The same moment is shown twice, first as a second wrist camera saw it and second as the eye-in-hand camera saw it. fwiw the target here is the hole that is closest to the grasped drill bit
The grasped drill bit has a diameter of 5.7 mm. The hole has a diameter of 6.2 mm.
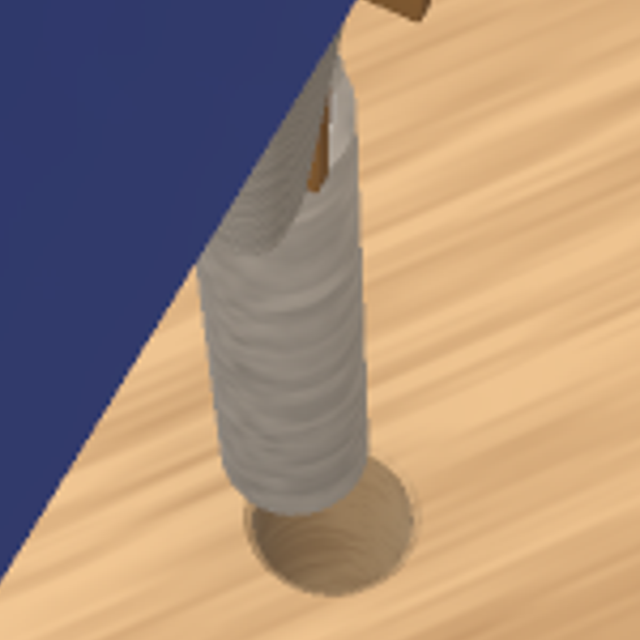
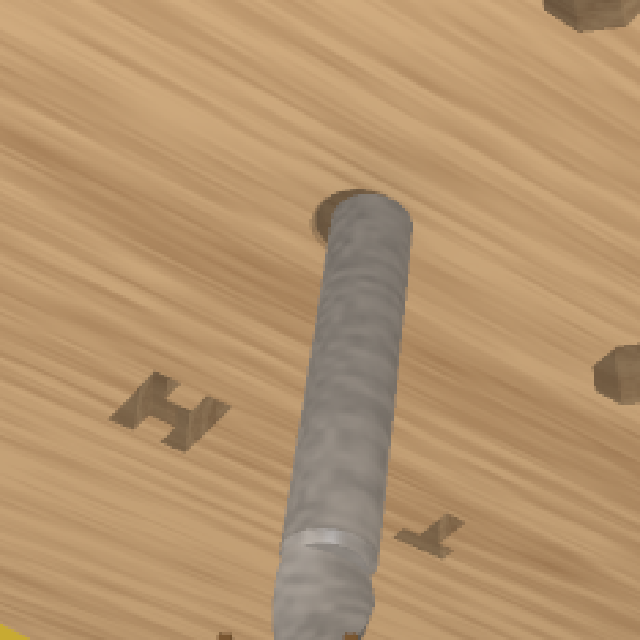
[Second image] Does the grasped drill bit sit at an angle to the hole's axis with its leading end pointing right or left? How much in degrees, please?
5° right

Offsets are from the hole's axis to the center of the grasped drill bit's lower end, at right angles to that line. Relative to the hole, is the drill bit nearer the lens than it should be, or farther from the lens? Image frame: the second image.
Nearer

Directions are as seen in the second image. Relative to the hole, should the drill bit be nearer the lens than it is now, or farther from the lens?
Farther

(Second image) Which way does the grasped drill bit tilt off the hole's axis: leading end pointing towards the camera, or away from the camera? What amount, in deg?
0°
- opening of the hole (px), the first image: (332, 515)
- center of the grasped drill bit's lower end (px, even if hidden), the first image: (295, 451)
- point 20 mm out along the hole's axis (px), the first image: (338, 259)
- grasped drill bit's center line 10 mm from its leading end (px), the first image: (286, 346)
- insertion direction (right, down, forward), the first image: [0.01, 0.45, 0.89]
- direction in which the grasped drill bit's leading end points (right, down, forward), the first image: [0.04, 0.37, 0.93]
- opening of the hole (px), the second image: (358, 224)
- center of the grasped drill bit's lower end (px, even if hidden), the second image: (372, 218)
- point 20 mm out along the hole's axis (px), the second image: (355, 442)
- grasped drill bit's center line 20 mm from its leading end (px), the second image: (343, 442)
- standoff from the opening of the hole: 1.7 mm
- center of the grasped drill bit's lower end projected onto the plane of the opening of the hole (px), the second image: (372, 202)
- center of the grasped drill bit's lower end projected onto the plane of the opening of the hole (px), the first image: (294, 471)

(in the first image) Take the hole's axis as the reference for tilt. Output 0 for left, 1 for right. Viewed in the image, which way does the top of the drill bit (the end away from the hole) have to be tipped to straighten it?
1

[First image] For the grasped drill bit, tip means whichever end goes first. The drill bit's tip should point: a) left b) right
a
